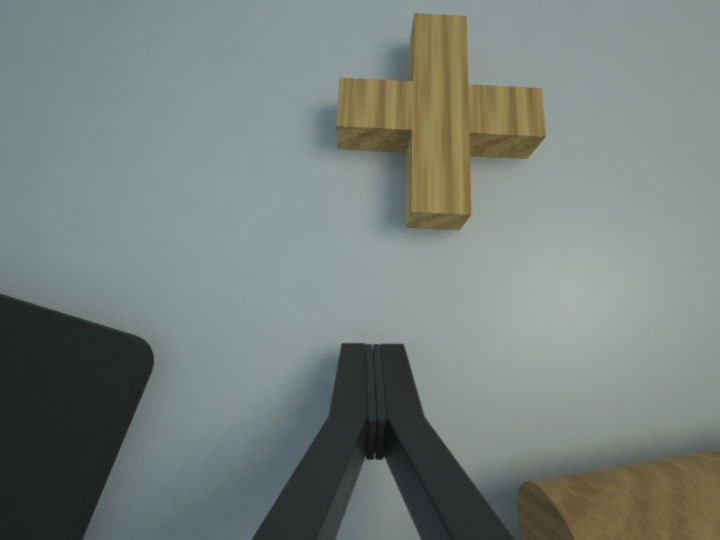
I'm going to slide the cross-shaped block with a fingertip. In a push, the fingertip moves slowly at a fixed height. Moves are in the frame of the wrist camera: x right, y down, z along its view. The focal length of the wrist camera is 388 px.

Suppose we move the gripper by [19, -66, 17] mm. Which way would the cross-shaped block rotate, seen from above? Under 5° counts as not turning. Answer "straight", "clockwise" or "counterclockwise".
straight
